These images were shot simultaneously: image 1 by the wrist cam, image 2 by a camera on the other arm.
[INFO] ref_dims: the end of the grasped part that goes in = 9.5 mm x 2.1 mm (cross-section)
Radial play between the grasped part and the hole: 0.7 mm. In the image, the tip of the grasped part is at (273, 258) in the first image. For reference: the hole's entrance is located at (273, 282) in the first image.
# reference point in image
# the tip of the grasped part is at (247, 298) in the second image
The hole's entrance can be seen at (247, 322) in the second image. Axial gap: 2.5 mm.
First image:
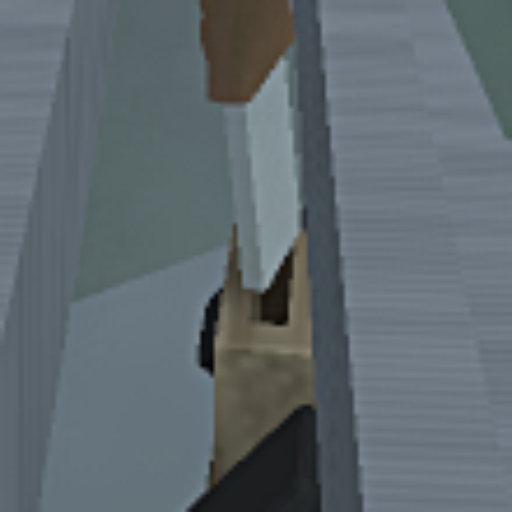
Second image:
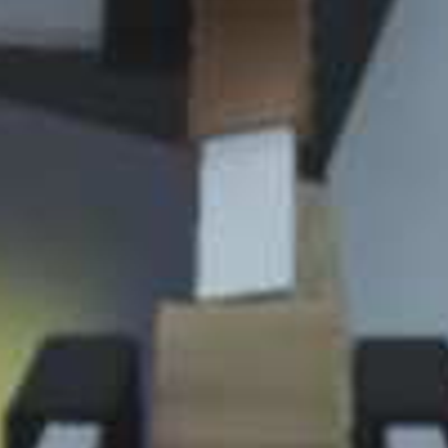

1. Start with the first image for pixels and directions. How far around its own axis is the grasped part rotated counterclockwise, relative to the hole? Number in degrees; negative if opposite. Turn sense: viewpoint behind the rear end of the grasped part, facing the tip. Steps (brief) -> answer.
Across its tip, its midline runs from (263, 256) to (283, 260)
Matched to the hole, that would run from (262, 258) to (283, 258)
So it's rolled about 17° clockwise
Final answer: -17
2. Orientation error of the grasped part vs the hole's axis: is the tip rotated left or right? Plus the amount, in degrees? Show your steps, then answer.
Tip at (273, 258)
20 mm back along its center line: (252, 57)
If it were straight, that would be at (274, 58)
The difference has a component of 21.3 px left
At about 11.02 px/mm, that's 21.3 / 11.02 = 1.9 mm
Its rear end leans asin(1.9 / 20) = 5° that way, so its tip points right
Final answer: right, 5°
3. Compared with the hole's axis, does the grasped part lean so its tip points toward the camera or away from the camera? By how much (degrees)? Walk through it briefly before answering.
Tip at (273, 258)
20 mm back along its center line: (252, 57)
If it were straight, that would be at (274, 58)
The difference has a component of 1.4 px away from the camera
At about 6.01 px/mm, that's 1.4 / 6.01 = 0.2 mm
Its rear end leans asin(0.2 / 20) = 1° that way, so its tip points toward the camera
Final answer: toward, 1°
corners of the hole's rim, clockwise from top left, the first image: (260, 243), (295, 246), (287, 326), (249, 322)
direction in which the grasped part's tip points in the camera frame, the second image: [-0.02, 0.80, -0.60]
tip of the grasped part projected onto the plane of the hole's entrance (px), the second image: (246, 322)
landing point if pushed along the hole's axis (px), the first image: (272, 283)
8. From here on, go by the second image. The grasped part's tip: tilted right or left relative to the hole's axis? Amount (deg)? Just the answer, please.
0°
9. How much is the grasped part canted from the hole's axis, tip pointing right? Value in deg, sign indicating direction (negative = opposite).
0
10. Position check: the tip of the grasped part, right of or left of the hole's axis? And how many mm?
0.0 mm
